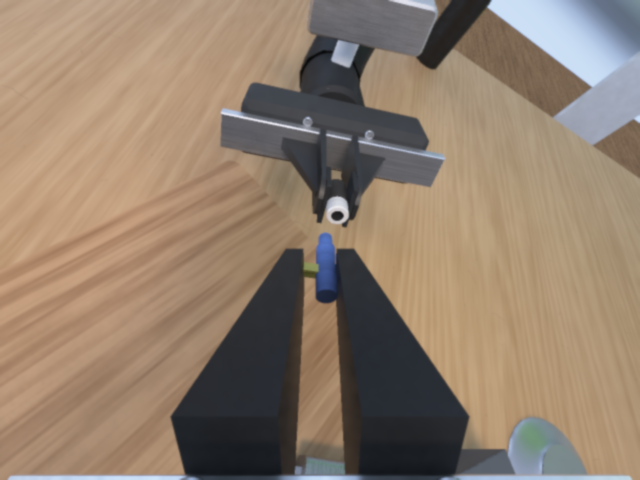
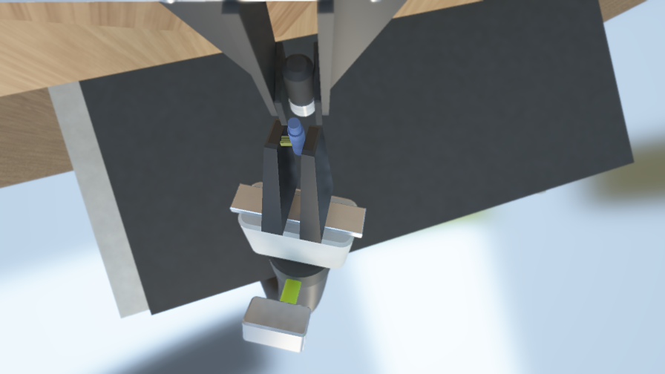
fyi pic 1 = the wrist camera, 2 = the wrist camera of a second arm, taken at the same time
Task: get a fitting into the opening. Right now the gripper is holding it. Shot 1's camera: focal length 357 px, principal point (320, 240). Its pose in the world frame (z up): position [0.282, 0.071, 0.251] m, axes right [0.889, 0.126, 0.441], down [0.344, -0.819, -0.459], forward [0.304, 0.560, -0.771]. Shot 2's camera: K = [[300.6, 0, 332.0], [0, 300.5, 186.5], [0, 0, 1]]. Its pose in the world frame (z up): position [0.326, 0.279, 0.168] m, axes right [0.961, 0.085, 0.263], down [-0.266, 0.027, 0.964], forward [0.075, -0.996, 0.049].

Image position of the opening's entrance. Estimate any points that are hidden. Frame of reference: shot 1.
(337, 215)

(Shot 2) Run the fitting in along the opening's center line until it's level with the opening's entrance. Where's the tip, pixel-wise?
(288, 104)

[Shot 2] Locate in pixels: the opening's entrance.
(303, 104)

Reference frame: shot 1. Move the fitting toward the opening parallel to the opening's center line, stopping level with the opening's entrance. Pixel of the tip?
(325, 214)

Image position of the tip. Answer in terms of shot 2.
(293, 123)

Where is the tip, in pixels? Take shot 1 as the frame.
(325, 237)

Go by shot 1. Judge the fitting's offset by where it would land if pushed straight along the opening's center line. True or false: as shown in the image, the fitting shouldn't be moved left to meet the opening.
True

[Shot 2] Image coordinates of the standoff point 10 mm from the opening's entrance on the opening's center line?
(305, 117)

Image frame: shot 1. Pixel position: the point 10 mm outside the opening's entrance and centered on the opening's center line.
(338, 230)

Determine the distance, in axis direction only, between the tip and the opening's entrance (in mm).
15 mm

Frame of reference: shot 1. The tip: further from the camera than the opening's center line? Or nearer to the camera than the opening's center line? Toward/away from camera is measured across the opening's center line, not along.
nearer

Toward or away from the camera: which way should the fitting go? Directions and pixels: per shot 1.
Away from the camera

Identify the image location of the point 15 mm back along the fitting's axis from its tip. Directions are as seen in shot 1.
(325, 264)
